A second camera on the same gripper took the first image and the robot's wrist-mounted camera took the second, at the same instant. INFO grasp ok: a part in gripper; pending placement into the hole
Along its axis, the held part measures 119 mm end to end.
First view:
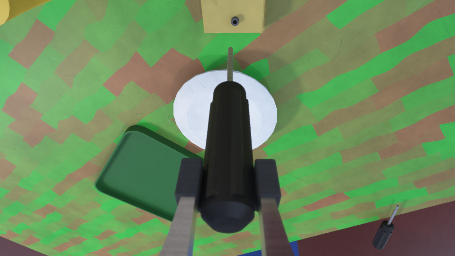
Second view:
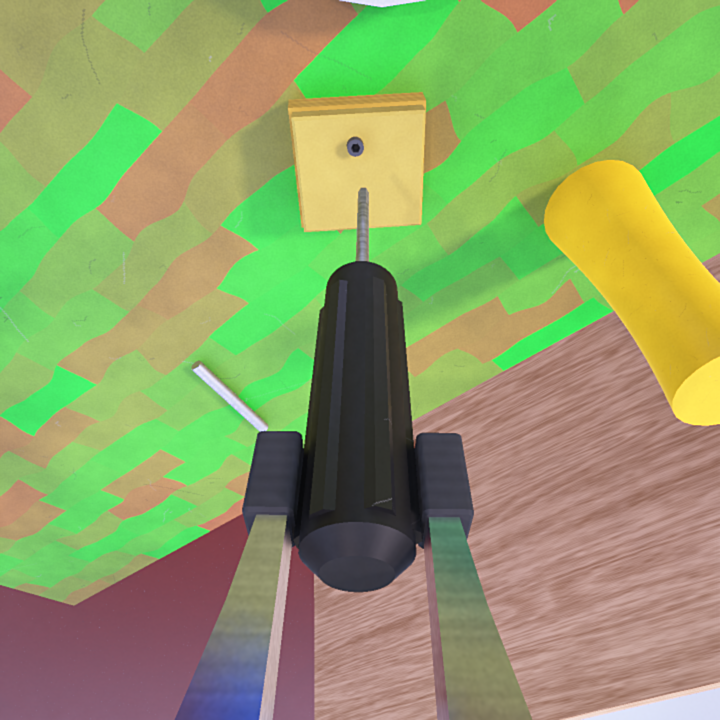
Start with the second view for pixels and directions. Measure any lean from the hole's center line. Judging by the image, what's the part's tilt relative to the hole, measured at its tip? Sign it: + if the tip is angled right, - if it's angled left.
5°
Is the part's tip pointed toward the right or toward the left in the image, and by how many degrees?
Toward the right, 5°
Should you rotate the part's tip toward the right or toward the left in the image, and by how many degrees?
Toward the left, 5°
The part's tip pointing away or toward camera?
toward
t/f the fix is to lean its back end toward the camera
true
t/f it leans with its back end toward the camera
false
